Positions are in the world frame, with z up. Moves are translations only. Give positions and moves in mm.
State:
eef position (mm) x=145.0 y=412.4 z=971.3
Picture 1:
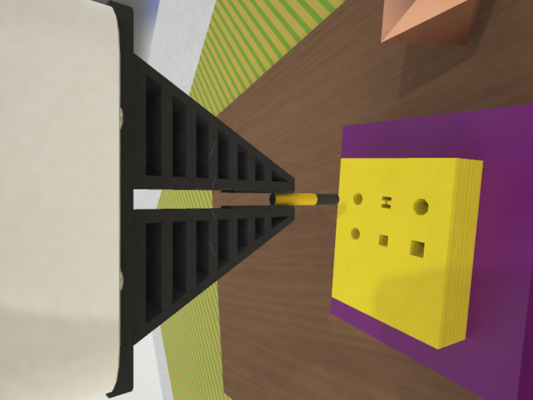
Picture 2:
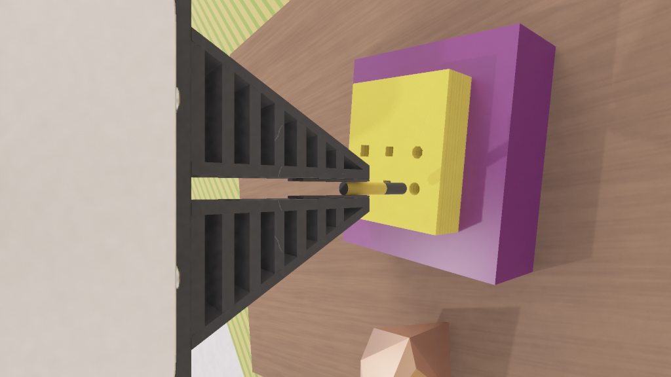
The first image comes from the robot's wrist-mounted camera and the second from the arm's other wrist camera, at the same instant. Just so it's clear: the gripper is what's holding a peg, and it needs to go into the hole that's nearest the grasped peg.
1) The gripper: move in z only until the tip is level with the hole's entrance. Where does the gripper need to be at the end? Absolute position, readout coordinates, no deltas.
x=145.0 y=412.4 z=961.6
